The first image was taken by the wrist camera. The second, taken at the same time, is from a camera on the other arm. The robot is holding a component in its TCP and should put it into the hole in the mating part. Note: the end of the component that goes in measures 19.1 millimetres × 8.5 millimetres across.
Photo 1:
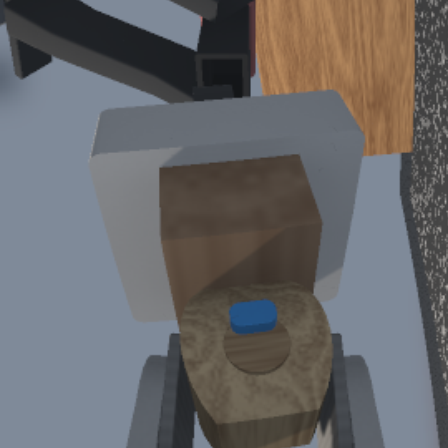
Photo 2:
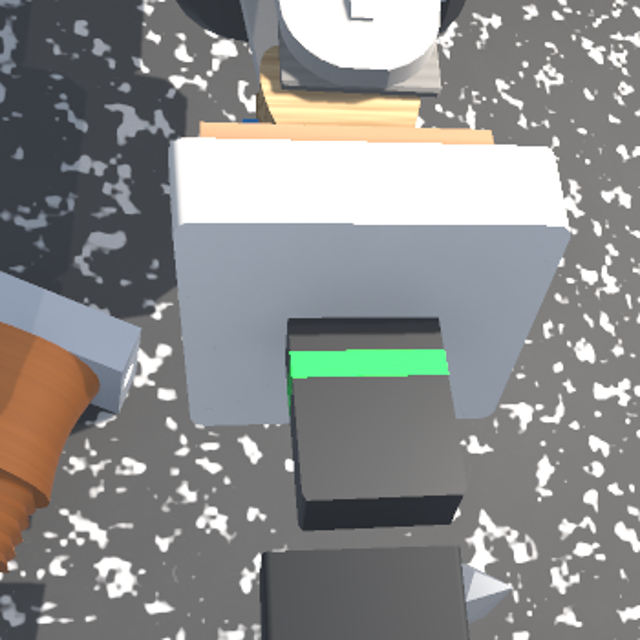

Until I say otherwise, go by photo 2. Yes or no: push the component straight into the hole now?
No. Swing the component's tail end 2° right and 9° to the near side, pivoting on its tip. Move the component 3.3 mm left and 1.6 mm to the far side. Then guide it straight in.
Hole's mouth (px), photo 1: [223, 95]
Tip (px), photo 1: [213, 119]
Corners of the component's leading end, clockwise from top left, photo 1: [193, 87], [230, 84], [232, 148], [198, 151]
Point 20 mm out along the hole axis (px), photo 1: [218, 151]
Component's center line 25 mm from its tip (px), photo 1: [225, 196]
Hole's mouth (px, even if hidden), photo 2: [356, 561]
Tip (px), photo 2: [381, 513]
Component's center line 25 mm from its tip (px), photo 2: [360, 339]
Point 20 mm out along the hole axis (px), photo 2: [346, 404]
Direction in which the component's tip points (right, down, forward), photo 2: [0.11, 0.89, -0.45]
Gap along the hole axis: 5.2 mm
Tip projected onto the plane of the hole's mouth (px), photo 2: [385, 556]
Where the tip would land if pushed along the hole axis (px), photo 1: [215, 106]
